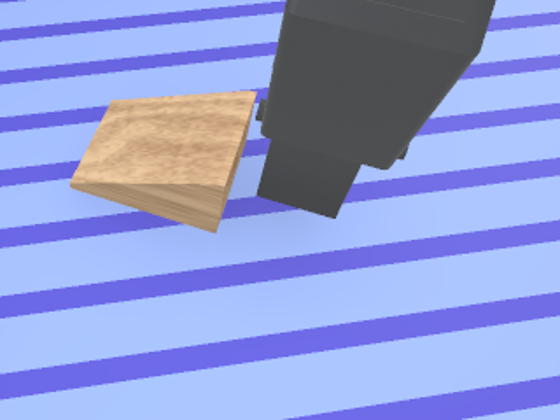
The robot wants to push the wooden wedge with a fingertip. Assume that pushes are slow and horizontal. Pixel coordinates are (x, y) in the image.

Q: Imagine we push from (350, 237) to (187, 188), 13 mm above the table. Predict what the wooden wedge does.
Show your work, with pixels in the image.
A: In the image, it goes mostly left.
The center of mass is at (179, 154). Projected to the push's height, it's at (180, 144).
The push's line passes below the center of mass.
Pushing left, below the center of mass, turns it clockwise.
Answer: It slides, and turns clockwise by about 25° (seen from above).
